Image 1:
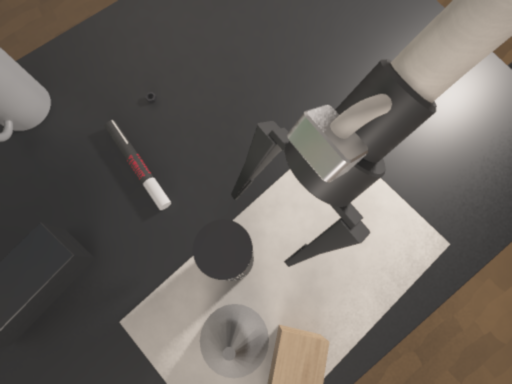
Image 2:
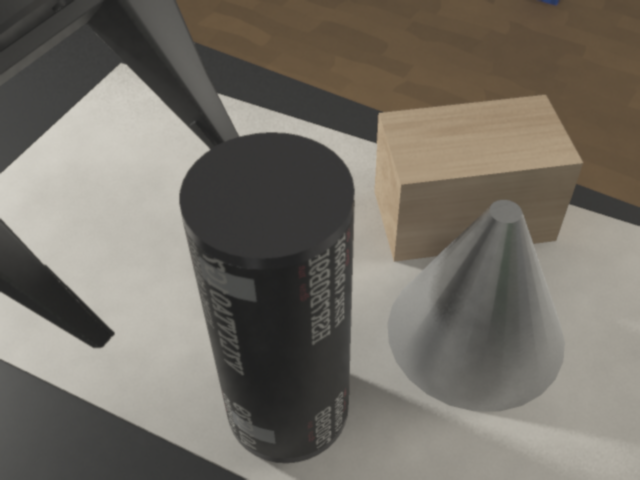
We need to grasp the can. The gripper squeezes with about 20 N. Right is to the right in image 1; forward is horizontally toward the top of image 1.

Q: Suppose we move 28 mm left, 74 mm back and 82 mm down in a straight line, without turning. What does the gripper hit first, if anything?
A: The can
